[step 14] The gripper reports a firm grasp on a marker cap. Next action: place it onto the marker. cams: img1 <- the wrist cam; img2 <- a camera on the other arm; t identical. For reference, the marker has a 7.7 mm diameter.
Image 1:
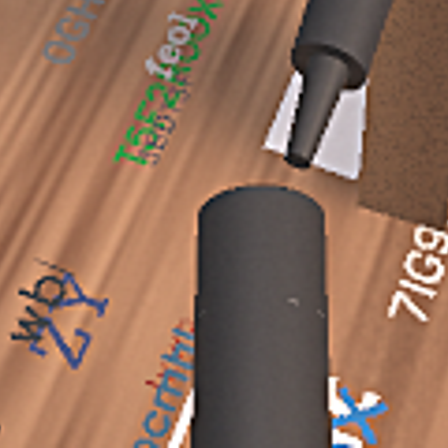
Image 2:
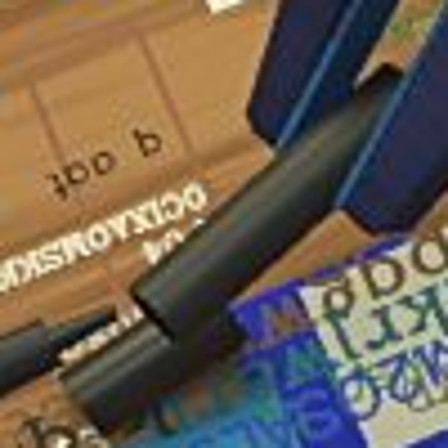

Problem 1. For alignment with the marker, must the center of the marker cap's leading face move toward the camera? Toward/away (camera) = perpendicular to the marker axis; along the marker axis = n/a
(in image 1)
Yes

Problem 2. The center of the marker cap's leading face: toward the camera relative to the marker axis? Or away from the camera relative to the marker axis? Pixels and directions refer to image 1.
Away

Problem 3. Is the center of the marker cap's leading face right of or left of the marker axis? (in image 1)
Left

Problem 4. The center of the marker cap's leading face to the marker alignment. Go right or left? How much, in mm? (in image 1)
1 mm right

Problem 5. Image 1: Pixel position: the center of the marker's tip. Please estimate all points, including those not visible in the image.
(297, 161)

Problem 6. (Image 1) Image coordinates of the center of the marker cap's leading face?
(261, 214)

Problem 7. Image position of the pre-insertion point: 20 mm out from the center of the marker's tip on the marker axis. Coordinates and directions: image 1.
(217, 403)

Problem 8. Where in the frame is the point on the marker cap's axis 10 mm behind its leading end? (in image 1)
(261, 339)

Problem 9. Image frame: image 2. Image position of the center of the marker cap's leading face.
(153, 318)

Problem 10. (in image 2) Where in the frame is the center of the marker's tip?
(115, 311)

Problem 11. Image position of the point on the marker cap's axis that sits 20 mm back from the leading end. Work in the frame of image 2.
(265, 219)

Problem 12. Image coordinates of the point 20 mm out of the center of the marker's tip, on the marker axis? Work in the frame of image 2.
(254, 244)

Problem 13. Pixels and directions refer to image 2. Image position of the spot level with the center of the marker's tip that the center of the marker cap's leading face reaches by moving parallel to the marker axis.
(127, 331)

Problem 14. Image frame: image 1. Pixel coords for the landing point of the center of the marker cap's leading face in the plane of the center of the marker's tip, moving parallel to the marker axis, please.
(275, 172)

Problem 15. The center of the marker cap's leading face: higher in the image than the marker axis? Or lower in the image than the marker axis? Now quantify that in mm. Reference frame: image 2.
3 mm lower

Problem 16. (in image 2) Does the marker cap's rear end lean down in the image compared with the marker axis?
No

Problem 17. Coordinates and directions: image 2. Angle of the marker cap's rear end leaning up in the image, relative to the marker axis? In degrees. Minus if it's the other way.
15
